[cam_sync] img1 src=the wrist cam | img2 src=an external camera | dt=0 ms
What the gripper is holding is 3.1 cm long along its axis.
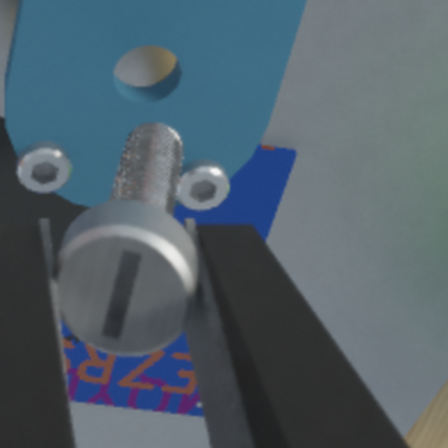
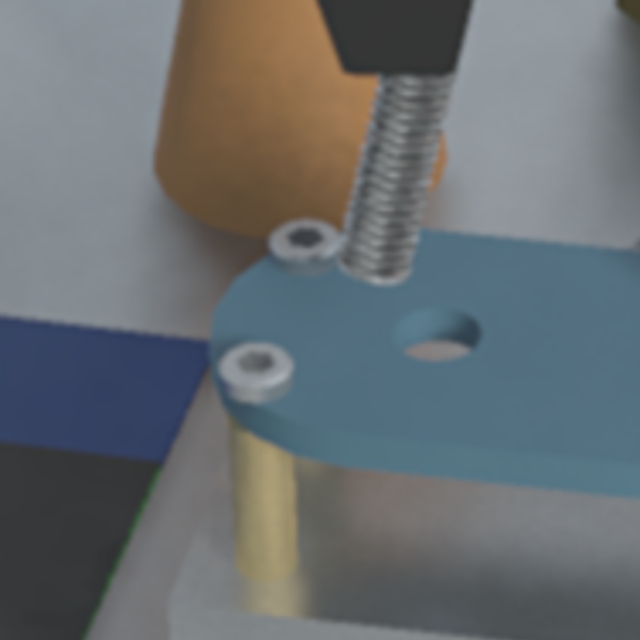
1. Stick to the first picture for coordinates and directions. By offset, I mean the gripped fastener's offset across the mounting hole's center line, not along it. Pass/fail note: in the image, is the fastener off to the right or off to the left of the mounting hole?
Off to the left
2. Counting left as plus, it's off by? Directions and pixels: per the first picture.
1.2 mm
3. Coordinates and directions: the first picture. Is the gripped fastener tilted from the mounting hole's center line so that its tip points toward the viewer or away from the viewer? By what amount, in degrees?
away, 16°
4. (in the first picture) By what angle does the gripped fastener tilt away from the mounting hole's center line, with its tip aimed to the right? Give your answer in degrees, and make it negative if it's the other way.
10
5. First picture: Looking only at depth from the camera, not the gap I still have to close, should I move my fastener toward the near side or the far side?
Toward the near side.
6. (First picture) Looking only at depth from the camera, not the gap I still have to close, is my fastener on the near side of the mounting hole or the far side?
It's on the far side.
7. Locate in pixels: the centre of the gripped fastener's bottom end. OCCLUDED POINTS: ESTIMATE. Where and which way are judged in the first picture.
(154, 148)
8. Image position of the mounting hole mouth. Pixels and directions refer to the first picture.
(147, 74)
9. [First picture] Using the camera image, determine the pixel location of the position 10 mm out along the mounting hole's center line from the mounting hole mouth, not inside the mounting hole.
(161, 129)
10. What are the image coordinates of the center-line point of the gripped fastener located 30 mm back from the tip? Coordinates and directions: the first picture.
(123, 287)
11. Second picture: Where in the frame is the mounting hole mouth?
(437, 333)
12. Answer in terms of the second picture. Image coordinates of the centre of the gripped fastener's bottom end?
(371, 270)
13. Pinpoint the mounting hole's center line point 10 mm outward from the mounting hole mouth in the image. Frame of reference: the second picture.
(434, 229)
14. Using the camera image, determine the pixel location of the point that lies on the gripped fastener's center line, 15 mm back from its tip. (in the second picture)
(413, 92)
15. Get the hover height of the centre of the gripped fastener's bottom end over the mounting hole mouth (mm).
6.1 mm
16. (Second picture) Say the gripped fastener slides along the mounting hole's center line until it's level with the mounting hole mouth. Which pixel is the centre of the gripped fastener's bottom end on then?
(374, 333)
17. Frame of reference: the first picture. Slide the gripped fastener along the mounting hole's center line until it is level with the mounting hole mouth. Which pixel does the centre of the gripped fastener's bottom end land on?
(145, 114)
